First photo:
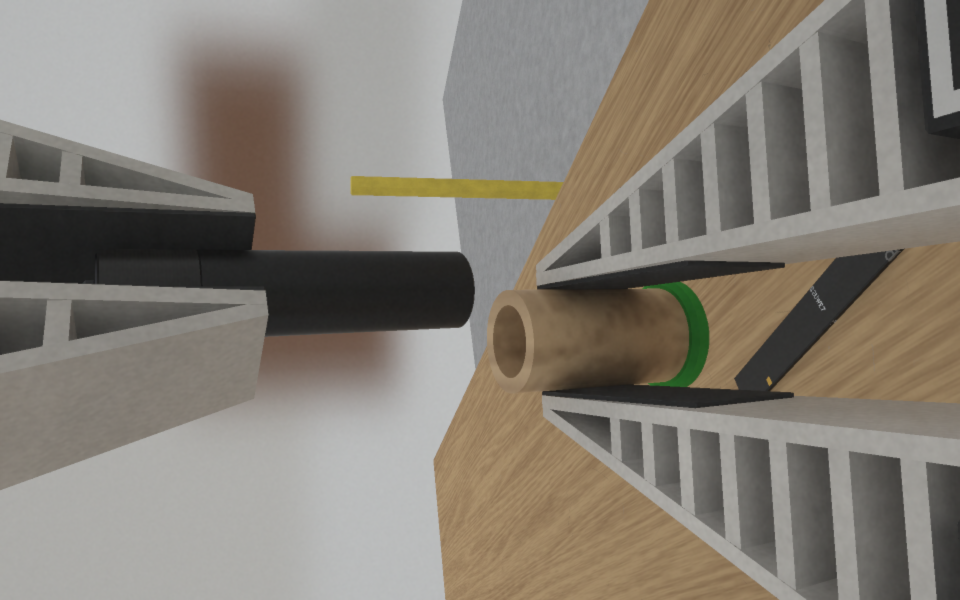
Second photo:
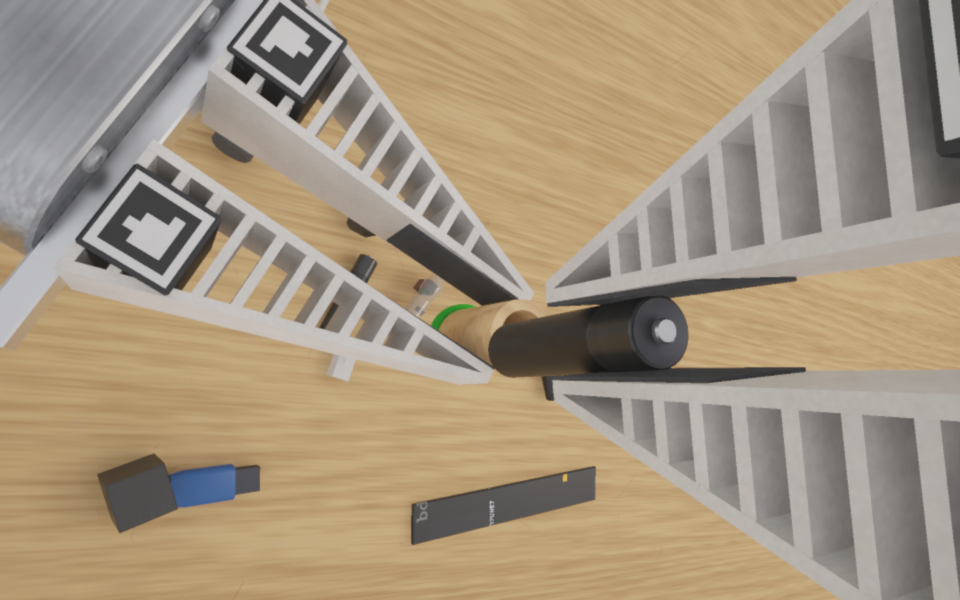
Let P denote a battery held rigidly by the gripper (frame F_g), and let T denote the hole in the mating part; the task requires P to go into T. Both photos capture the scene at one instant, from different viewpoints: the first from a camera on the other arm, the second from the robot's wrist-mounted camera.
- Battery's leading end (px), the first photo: x=459, y=289
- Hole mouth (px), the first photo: x=508, y=341
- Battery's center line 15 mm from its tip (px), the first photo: x=353, y=291
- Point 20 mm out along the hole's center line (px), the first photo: x=380, y=347
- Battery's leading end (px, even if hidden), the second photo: x=511, y=350
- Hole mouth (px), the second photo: x=523, y=335
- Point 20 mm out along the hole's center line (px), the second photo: x=577, y=330
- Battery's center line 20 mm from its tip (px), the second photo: x=567, y=343
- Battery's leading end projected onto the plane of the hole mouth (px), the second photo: x=487, y=351
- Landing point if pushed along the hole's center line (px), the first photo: x=524, y=289
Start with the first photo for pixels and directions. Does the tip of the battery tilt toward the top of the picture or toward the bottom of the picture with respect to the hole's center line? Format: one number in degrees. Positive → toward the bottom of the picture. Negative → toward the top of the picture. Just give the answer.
-1
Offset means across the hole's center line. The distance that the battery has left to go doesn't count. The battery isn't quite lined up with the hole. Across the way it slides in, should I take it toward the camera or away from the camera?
away
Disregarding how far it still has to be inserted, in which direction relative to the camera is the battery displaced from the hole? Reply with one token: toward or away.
toward
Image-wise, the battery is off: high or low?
High
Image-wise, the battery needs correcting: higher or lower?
Lower
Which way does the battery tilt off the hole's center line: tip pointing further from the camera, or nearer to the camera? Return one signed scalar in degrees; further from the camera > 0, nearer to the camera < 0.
2
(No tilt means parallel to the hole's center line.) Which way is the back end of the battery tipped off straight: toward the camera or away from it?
The back end is tipped toward the camera.
